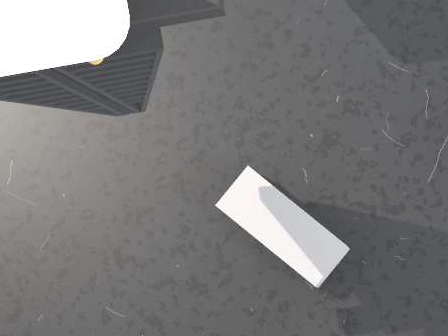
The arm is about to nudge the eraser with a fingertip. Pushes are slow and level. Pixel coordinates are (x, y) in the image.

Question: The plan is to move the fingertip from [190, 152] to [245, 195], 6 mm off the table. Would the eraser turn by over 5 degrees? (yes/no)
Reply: no
